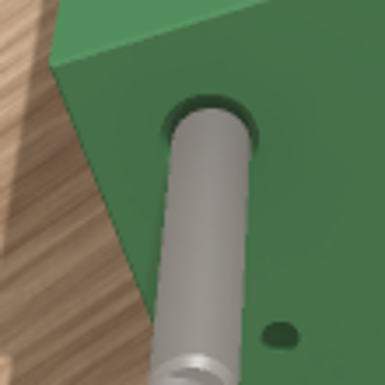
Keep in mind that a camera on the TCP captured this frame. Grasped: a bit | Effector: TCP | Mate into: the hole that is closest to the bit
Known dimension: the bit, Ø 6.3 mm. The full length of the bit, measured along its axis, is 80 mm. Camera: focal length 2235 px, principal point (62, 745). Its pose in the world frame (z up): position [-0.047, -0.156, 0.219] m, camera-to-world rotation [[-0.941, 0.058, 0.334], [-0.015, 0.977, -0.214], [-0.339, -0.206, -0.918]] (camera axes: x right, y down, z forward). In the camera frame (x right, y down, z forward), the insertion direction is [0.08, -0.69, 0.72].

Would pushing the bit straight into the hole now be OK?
Yes. It's lined up and straight, so guide it straight in.

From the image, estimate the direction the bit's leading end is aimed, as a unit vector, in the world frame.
[0.12, -0.83, -0.54]

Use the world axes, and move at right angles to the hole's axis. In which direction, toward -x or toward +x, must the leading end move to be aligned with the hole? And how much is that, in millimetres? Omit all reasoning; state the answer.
+x, 0.2 mm

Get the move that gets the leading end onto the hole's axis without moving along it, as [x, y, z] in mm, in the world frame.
[0.2, 0.0, 0.1]
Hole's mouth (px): (209, 139)
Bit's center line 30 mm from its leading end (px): (196, 348)
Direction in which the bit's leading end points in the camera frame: [0.08, -0.69, 0.72]
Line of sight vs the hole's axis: 29 degrees
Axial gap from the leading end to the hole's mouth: 0.2 mm
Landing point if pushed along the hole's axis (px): (211, 139)
